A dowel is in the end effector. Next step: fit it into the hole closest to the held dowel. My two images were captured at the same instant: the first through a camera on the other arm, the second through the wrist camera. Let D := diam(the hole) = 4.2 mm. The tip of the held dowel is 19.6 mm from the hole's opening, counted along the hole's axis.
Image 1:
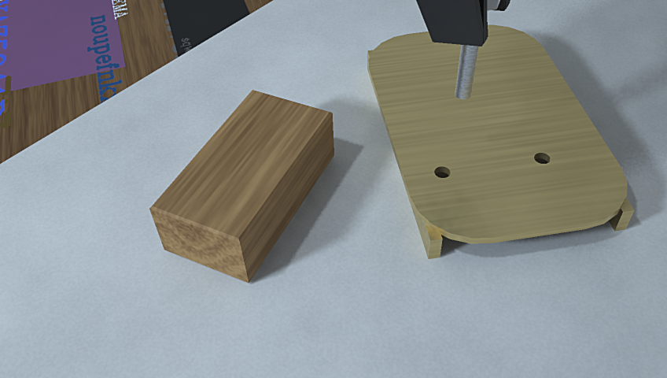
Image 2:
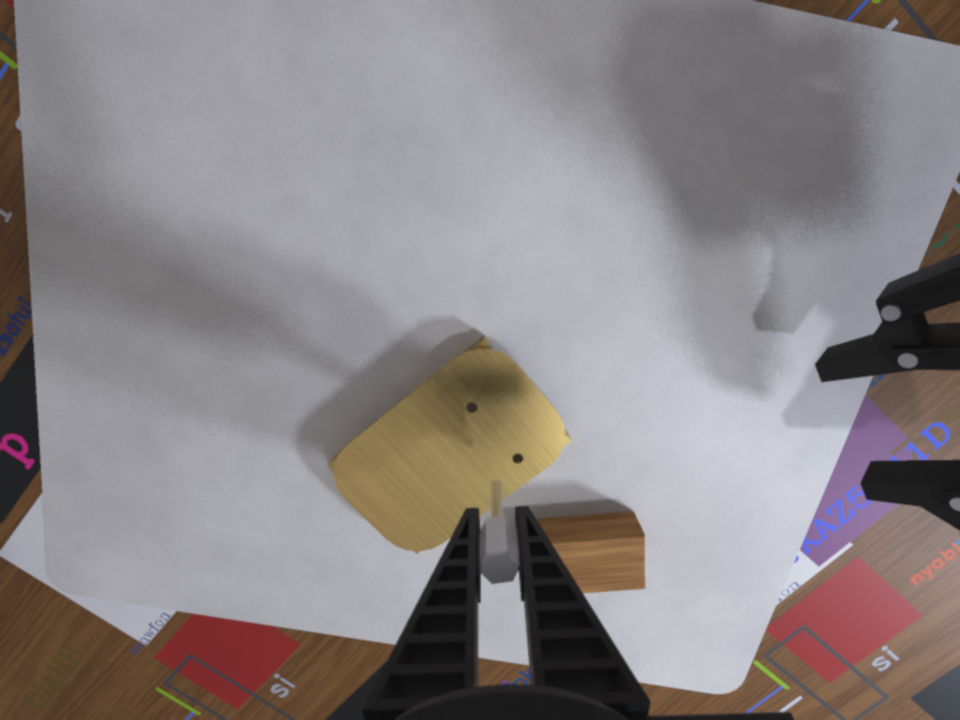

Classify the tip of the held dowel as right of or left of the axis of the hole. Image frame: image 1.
right
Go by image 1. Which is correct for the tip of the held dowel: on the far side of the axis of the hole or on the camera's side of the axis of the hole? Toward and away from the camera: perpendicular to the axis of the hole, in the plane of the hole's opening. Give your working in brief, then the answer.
Image 1: tip at [463, 94], hole at [442, 172]
Image 2: tip at [496, 485], hole at [517, 458]
Let g be the gap along the axis, d the offset away from image 1's camera, and s the offset to the right in image 1
s ≈ 2.6 mm
In image 1 it looks 19.7 mm out along the axis: 0.7 g + 0.71 d - 0.01 s = 19.7
In image 2 it looks -8.7 mm across the axis (right is positive): -0.98 d - 0.19 s = -8.7
Solving: g = 19.7 mm, d = 8.4 mm
Answer: far side
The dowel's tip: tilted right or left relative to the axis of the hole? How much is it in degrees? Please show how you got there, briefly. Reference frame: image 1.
Tip at [463, 94]
10 mm back along its center line: [467, 61]
If it were straight, that would be at [467, 61]
The difference has a component of 0.0 px left
At about 4.29 px/mm, that's 0.0 / 4.29 = 0.0 mm
Its rear end leans asin(0.0 / 10) = 0° that way
Answer: 0°
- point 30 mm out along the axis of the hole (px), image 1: [453, 80]
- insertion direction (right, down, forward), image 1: [0.03, 0.68, 0.73]
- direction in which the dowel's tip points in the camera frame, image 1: [0.03, 0.68, 0.73]
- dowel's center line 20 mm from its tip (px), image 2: [497, 518]
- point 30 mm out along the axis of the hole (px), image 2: [523, 501]
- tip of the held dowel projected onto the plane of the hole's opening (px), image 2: [494, 459]
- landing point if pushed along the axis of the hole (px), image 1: [455, 151]
